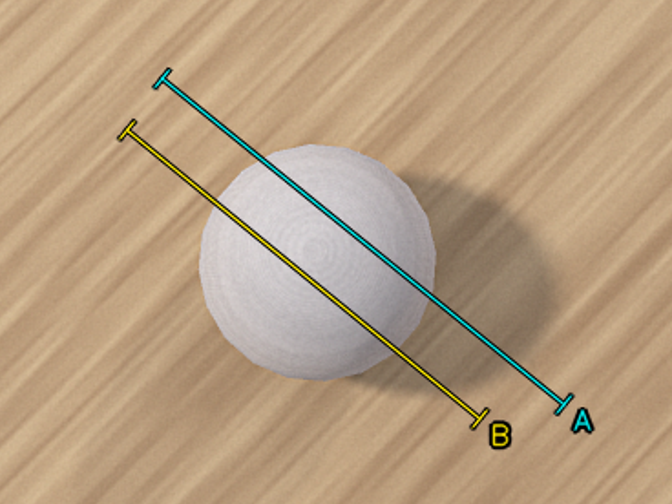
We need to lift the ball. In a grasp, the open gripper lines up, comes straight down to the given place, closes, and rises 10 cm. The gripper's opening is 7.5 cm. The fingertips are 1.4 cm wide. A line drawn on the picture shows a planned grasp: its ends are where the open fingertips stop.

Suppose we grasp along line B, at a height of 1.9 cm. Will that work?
Yes.
